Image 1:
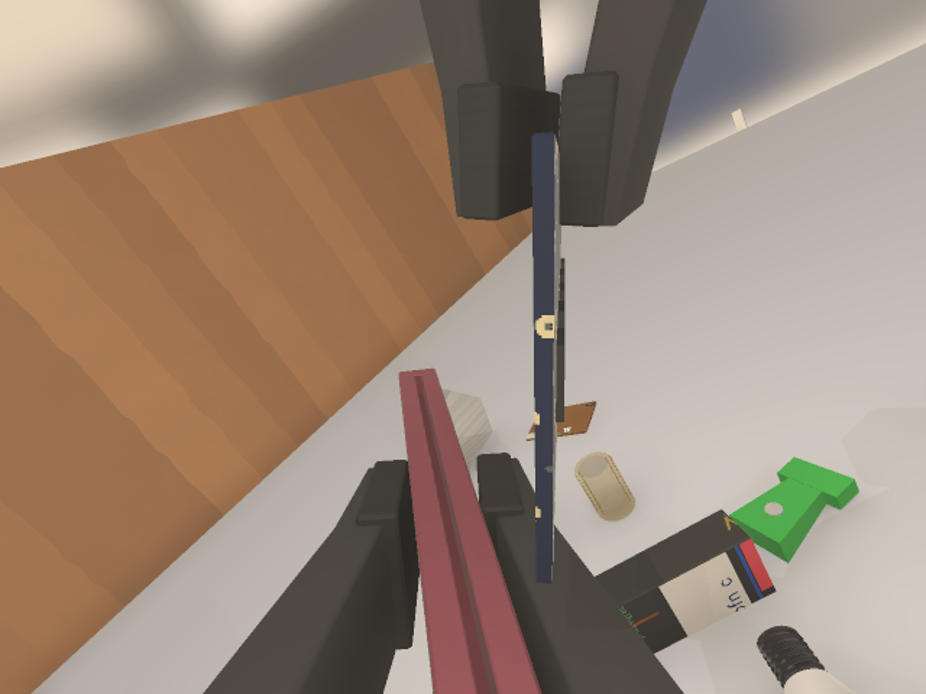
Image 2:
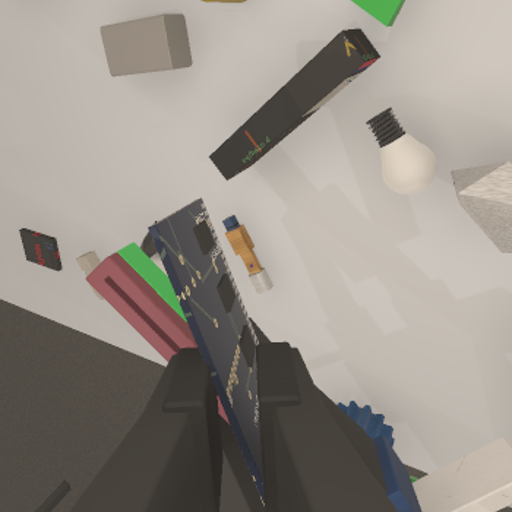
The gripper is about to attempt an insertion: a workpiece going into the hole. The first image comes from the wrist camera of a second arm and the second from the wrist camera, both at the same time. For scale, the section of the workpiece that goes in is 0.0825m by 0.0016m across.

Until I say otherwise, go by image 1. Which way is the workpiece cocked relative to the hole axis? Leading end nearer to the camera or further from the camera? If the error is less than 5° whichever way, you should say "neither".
neither
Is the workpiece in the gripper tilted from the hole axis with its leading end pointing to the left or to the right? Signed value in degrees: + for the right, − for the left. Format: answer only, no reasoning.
1
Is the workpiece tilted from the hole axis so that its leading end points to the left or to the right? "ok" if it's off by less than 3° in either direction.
ok
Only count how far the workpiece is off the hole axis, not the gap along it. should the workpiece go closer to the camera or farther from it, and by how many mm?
closer to the camera, 6.0 mm
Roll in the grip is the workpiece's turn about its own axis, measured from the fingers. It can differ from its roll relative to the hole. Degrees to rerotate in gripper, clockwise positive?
+17°
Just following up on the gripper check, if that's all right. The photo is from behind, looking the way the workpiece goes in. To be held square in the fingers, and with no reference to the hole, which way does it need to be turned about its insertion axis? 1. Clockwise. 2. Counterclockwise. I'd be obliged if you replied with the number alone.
1
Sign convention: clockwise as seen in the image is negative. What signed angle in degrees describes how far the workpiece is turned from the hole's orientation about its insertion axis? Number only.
-23
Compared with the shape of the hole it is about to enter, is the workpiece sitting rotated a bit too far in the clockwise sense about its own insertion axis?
Yes
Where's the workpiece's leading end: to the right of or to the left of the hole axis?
right
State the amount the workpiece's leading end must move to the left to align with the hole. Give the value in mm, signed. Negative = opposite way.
22.1
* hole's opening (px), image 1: [436, 460]
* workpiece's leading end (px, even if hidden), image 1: [553, 399]
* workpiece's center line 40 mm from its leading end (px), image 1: [555, 169]
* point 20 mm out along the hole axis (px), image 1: [428, 359]
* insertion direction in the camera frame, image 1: [0.05, 0.94, 0.33]
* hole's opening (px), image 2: [203, 376]
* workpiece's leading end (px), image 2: [254, 339]
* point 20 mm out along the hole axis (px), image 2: [189, 413]
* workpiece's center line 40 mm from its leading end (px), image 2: [240, 431]
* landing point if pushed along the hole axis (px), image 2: [256, 326]
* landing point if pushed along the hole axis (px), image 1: [552, 441]
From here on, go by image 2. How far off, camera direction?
19.7 mm too close to the camera.
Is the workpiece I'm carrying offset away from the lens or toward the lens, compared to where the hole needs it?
It's offset toward the lens.
